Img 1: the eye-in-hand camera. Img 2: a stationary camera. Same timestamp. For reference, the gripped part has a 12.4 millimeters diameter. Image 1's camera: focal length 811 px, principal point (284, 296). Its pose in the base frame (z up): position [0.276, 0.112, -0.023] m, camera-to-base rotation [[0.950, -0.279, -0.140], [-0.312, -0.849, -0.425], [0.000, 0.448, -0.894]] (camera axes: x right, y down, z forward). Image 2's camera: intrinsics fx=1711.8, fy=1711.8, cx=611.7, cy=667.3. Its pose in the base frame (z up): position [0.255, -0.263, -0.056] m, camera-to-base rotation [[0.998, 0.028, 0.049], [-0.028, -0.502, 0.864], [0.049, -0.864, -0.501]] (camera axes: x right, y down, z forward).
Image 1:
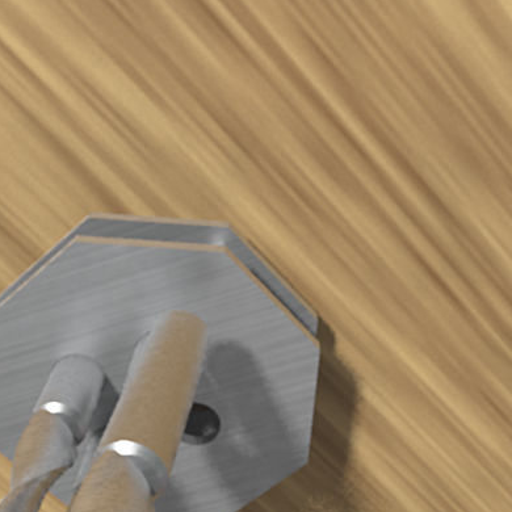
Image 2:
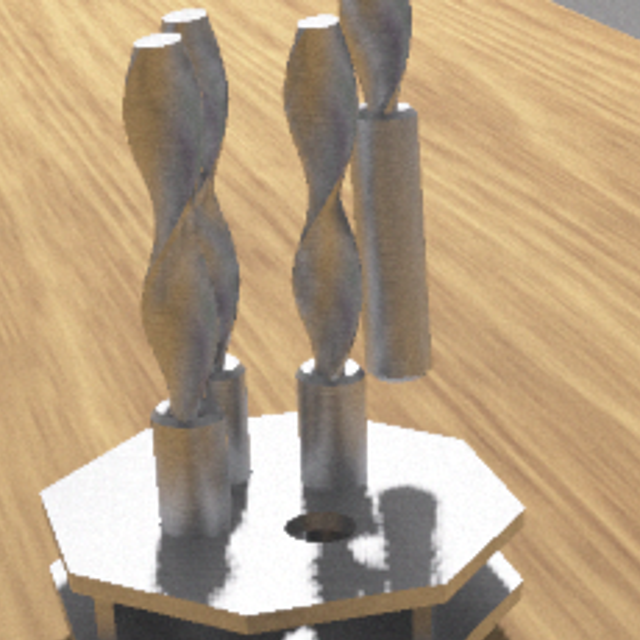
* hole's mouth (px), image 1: (194, 424)
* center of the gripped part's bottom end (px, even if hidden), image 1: (181, 334)
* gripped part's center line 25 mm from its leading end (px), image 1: (157, 399)
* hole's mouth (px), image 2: (320, 526)
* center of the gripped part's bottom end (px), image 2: (399, 373)
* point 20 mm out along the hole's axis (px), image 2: (316, 418)
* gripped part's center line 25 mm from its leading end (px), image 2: (390, 238)
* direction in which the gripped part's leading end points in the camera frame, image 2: [0.01, 0.88, 0.47]
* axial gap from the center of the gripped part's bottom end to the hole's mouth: 16.3 mm
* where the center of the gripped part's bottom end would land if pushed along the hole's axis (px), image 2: (400, 455)
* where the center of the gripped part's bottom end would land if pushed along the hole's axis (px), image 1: (190, 298)

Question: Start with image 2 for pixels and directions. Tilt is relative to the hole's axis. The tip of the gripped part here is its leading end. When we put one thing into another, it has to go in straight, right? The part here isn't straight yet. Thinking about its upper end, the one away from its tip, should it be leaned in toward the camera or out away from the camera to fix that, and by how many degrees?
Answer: In toward the camera, 3 degrees.

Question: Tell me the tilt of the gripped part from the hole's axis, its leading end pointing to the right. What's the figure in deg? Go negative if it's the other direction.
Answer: 3

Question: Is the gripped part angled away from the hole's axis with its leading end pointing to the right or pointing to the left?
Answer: right

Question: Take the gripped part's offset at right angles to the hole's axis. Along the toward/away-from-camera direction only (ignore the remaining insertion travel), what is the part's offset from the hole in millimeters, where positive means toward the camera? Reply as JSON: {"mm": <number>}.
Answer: {"mm": -31.0}

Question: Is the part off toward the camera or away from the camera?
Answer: away from the camera

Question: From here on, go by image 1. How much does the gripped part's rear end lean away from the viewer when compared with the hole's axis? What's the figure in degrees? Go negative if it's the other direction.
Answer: 0
